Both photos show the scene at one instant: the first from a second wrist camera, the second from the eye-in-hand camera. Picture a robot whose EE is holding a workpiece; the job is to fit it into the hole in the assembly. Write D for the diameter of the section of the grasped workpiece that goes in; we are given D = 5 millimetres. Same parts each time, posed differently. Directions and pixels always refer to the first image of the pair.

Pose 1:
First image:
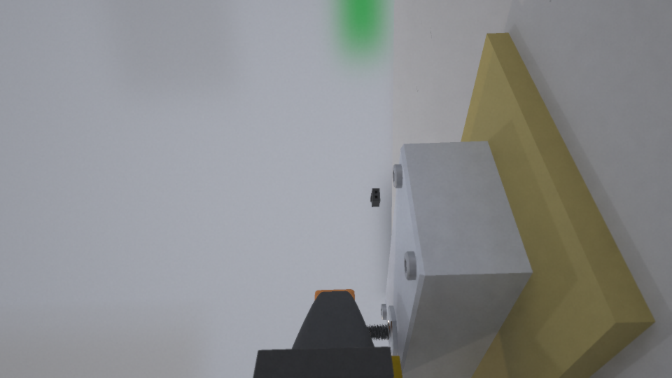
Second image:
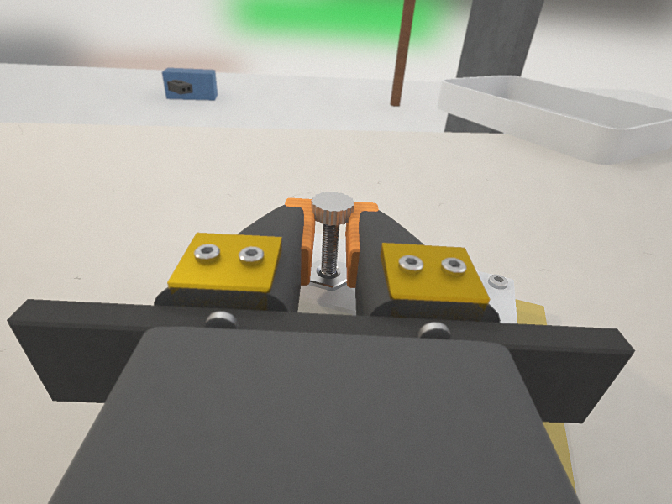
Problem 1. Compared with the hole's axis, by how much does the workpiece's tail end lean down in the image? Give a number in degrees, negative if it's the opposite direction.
0.0

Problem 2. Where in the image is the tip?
[388, 332]

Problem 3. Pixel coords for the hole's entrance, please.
[389, 331]

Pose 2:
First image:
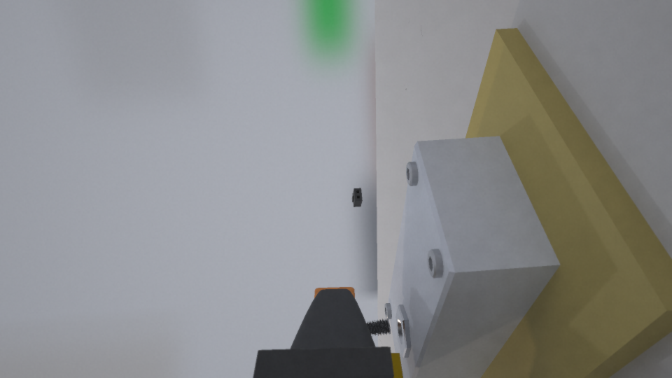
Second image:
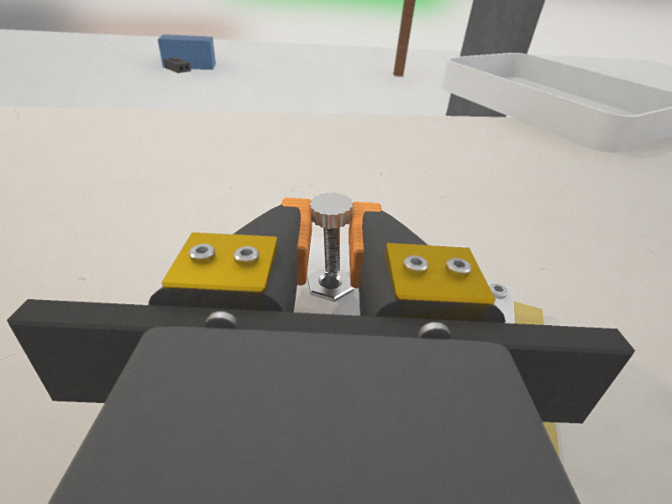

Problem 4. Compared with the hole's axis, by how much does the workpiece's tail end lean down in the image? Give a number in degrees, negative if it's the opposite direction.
2.8

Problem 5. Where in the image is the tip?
[389, 326]

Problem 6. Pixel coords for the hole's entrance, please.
[400, 331]

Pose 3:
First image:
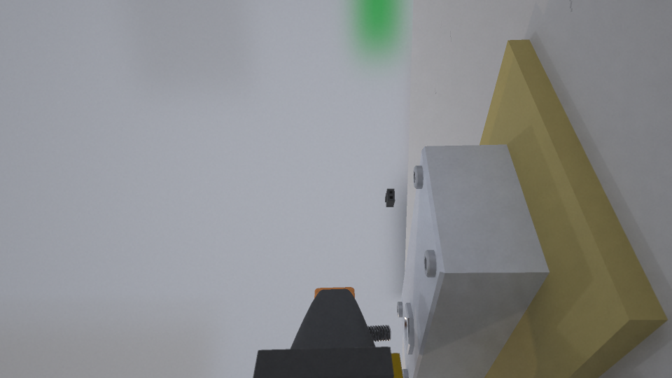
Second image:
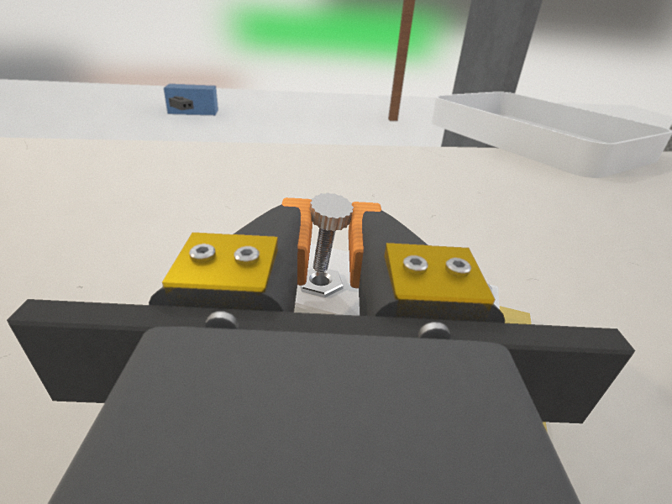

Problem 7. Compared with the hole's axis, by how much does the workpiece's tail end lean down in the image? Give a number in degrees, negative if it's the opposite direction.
2.8

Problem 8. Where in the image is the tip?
[389, 332]

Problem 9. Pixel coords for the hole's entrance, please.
[405, 328]

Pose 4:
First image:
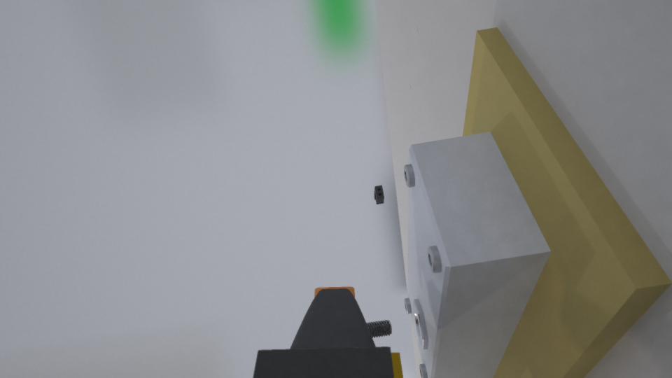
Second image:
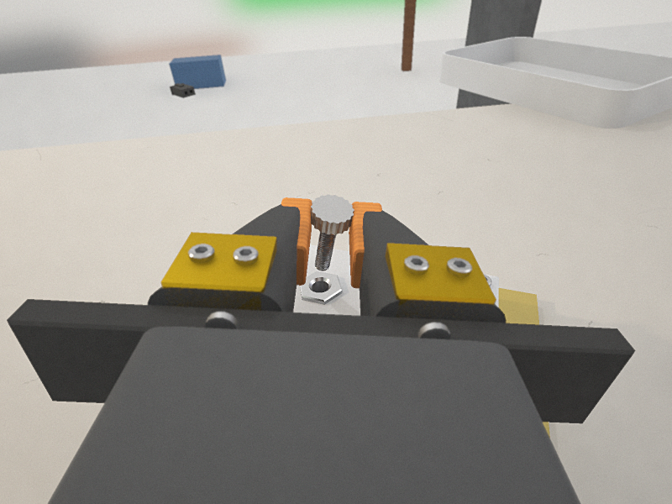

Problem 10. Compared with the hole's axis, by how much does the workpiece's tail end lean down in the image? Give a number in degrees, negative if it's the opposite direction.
-0.7

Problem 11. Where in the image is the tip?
[389, 327]

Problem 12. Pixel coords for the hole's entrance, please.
[417, 324]

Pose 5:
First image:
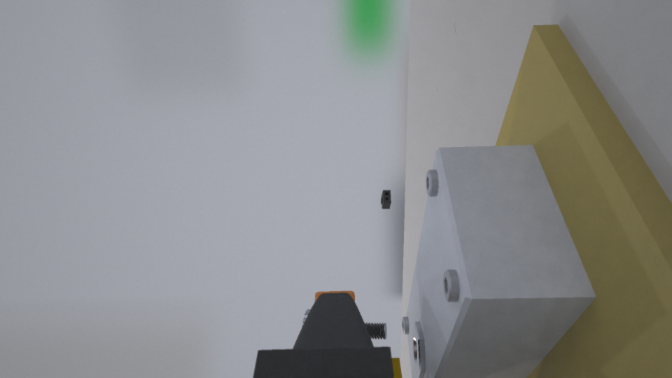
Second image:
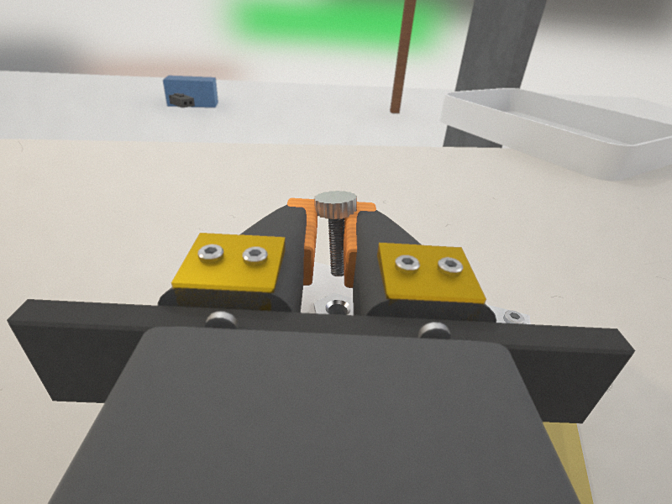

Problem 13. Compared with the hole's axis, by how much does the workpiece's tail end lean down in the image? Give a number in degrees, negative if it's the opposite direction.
-2.2

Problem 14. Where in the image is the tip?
[386, 331]

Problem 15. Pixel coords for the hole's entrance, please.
[415, 350]

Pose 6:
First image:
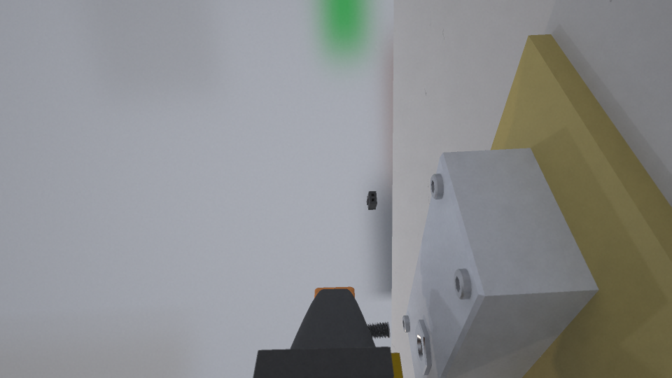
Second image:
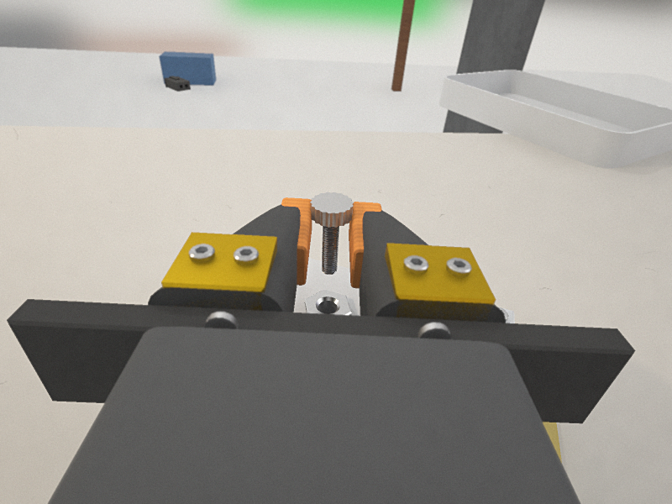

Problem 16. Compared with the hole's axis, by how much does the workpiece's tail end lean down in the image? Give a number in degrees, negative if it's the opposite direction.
0.9

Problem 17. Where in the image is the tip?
[389, 329]

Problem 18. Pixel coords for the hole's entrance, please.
[419, 347]
